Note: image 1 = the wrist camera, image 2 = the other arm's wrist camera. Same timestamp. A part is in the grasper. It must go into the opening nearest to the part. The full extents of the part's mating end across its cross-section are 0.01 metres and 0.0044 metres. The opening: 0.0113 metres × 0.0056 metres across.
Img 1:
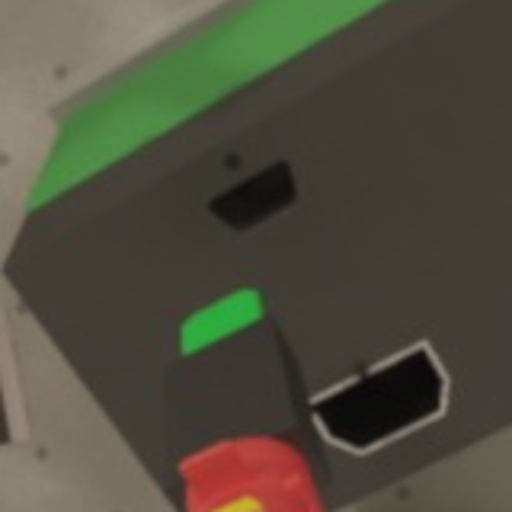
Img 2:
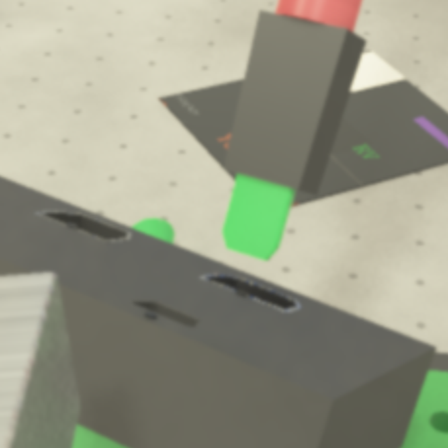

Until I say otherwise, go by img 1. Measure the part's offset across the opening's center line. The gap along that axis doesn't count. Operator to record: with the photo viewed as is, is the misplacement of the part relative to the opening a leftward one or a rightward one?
Leftward

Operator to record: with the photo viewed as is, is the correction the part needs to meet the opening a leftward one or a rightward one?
Rightward

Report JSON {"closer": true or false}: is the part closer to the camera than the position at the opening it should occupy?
{"closer": false}

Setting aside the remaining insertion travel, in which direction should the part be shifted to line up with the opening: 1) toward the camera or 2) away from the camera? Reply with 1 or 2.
1

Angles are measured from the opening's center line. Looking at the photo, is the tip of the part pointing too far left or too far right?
It's pointing too far left.

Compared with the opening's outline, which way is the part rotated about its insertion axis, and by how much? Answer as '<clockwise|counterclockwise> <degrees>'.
clockwise 3.7

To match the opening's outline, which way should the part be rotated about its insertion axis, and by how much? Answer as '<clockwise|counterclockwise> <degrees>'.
counterclockwise 3.7

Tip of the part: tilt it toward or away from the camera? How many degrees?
Away, 3.3°
